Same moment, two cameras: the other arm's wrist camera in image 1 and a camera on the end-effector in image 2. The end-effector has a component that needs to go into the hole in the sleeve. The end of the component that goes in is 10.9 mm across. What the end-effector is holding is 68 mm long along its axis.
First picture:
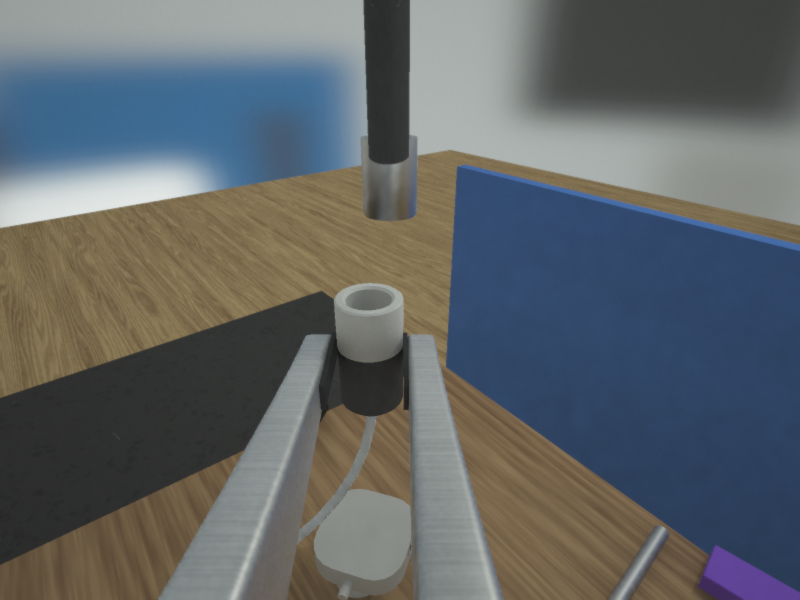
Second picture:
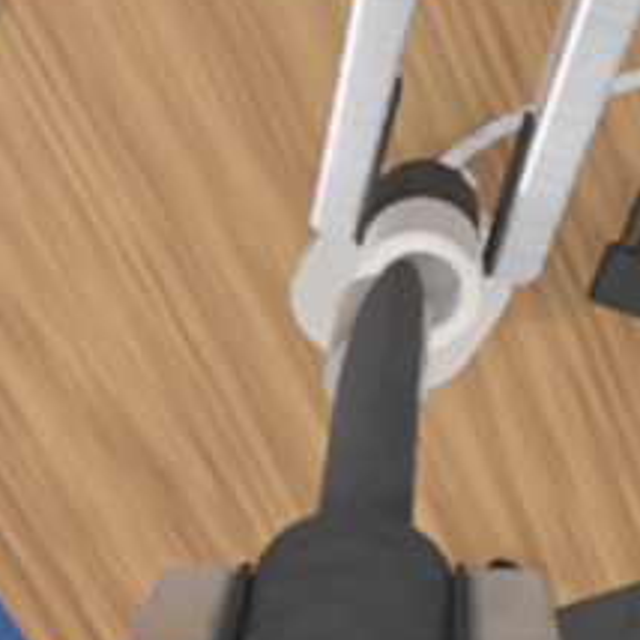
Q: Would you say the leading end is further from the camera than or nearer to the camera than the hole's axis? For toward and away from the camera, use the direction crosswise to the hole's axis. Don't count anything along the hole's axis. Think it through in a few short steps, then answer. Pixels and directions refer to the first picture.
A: The first picture: leading end at (390, 214), hole at (368, 297)
The second picture: leading end at (382, 314), hole at (419, 293)
Let g be the gap along the axis, d the offset away from the first picture's camera, and s the offset to the right in the first picture
s ≈ 5.1 mm
In the first picture it looks 16.8 mm out along the axis: 0.89 g + 0.46 d - 0.01 s = 16.8
In the second picture it looks 2.6 mm out along the axis: 0.4 g + 0.9 d - 0.14 s = 2.6
Solving: g = 22.1 mm, d = -6.1 mm
Answer: nearer

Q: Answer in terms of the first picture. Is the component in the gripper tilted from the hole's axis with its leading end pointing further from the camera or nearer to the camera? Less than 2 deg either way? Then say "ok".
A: nearer
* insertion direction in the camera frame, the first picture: [0.00, 0.88, 0.47]
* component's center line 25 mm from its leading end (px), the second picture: (370, 432)
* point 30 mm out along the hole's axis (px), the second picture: (414, 403)
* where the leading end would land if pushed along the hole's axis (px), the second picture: (390, 240)
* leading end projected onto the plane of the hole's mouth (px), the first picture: (391, 310)
